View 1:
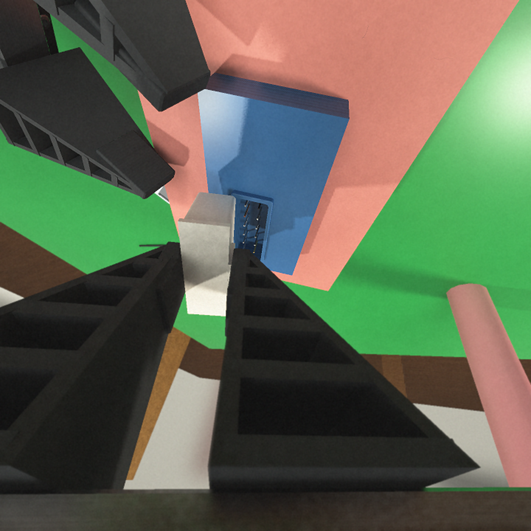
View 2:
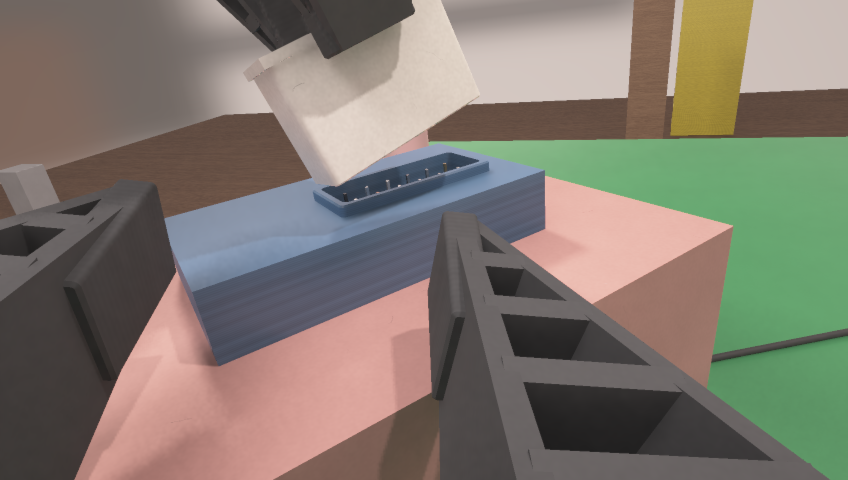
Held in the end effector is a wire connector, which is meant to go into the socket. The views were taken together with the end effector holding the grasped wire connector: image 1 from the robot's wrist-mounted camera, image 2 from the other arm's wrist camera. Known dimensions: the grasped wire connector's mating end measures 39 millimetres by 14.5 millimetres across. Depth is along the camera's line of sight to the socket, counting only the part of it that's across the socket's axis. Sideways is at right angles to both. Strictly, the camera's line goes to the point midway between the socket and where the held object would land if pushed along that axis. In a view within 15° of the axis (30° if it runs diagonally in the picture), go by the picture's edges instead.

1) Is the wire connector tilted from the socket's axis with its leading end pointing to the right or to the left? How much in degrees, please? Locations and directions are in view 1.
left, 6 deg
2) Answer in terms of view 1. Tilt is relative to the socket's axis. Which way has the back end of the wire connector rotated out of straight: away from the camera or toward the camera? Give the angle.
Toward the camera, 18°
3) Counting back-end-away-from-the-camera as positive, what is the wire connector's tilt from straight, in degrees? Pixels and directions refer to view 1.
-18 degrees
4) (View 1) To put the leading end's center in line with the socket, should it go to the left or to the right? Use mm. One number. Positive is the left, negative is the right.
-13.0
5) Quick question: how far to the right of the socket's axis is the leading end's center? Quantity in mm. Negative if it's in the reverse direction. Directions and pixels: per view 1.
-13.0
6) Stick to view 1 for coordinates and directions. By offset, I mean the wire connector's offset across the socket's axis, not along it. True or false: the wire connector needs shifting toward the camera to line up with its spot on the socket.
False
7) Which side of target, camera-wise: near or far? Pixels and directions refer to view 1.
Near.
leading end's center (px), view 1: (216, 237)
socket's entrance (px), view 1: (249, 233)
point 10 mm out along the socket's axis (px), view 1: (243, 249)
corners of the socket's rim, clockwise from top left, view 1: (234, 197), (268, 204), (260, 261), (234, 255)
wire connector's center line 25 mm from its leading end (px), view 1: (206, 274)
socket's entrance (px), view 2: (402, 174)
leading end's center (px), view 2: (399, 139)
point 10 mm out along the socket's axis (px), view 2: (397, 135)
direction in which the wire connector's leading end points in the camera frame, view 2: [0.43, 0.82, 0.37]
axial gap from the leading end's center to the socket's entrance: 12.0 mm
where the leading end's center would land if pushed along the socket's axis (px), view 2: (406, 191)
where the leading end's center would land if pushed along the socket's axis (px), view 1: (225, 219)
